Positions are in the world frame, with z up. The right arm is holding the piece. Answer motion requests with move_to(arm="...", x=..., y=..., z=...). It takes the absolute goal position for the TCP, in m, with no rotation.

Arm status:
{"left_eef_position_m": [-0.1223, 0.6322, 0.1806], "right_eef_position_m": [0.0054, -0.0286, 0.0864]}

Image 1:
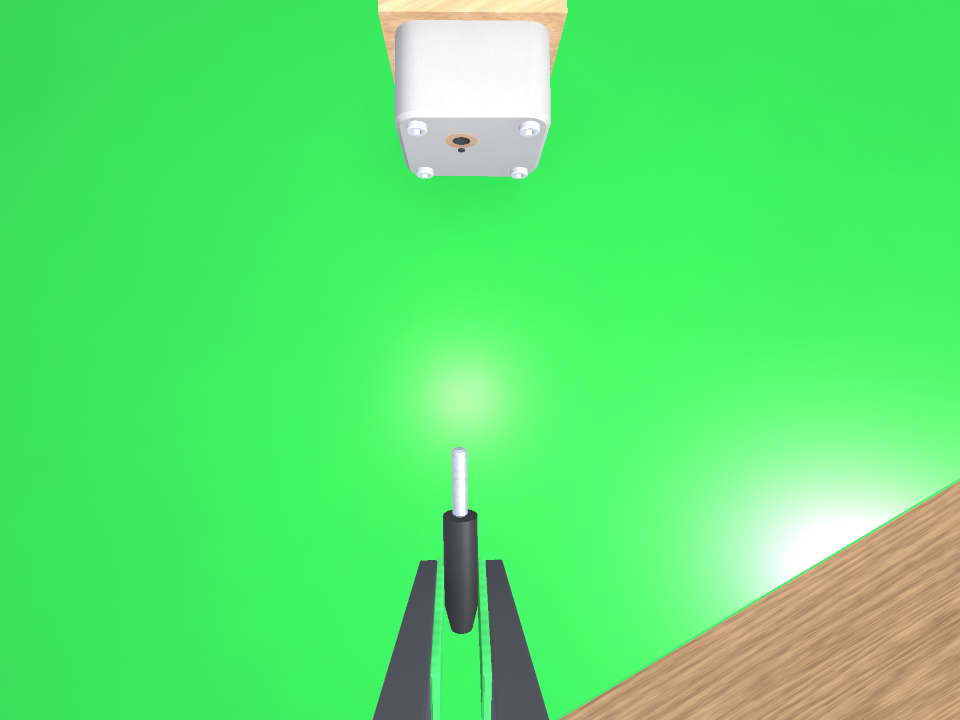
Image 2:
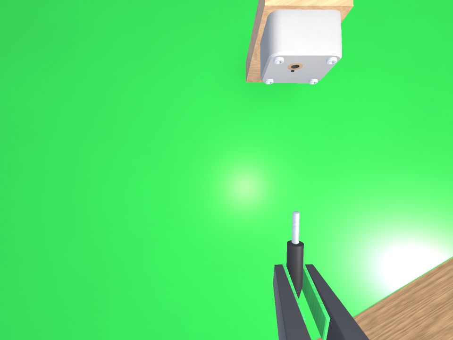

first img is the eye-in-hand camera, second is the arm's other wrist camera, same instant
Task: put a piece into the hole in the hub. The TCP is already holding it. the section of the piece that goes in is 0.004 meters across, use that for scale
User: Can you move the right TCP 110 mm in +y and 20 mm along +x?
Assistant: move_to(arm="right", x=0.0254, y=0.0814, z=0.0864)
